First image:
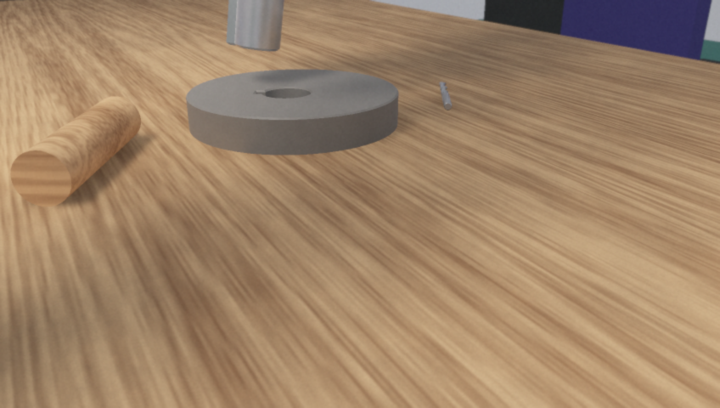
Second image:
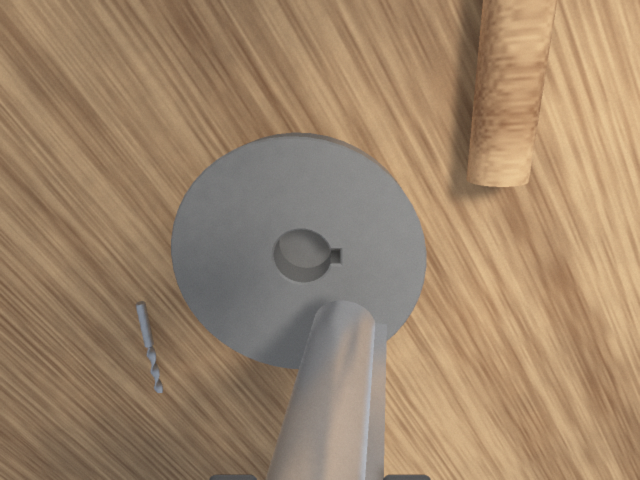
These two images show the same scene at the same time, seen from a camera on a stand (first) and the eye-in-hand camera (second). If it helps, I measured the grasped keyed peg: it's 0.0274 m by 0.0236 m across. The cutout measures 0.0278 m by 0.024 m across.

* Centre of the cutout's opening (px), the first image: (286, 92)
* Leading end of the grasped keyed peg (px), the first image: (257, 48)
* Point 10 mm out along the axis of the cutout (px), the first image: (286, 72)
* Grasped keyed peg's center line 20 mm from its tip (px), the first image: (260, 8)
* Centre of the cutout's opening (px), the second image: (302, 257)
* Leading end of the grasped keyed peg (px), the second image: (344, 324)
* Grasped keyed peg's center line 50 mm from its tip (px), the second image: (321, 451)
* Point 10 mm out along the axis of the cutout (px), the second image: (299, 268)
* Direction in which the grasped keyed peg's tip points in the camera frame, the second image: [0.18, -0.45, 0.88]
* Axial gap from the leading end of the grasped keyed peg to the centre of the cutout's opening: 18.5 mm
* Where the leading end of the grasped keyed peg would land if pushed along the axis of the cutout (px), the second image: (344, 298)
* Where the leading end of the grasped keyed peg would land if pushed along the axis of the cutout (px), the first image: (259, 83)
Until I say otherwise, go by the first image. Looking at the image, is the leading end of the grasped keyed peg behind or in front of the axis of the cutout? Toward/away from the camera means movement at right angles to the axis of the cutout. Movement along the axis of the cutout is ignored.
Behind
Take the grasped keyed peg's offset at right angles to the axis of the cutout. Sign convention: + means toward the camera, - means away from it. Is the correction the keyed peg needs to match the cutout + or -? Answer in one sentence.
The correction is +.
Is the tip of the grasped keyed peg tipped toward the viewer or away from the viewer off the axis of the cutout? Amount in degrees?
Toward, 4°
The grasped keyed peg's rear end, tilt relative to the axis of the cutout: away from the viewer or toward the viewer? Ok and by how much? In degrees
Away, 4°
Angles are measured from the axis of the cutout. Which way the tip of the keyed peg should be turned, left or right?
It should be turned to the right.
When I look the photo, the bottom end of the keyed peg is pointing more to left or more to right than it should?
left
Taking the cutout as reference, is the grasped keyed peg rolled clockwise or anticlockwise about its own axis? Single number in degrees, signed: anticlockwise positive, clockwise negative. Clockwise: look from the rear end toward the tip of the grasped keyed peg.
-2
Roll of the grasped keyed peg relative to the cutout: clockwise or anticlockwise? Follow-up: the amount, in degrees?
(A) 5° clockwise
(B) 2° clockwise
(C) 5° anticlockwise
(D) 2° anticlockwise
B
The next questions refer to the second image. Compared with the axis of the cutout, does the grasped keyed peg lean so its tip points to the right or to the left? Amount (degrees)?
Right, 6°
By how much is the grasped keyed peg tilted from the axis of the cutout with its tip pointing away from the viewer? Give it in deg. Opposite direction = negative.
-6
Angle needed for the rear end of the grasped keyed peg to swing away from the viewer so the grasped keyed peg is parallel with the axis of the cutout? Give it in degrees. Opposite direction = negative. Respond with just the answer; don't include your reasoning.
-6
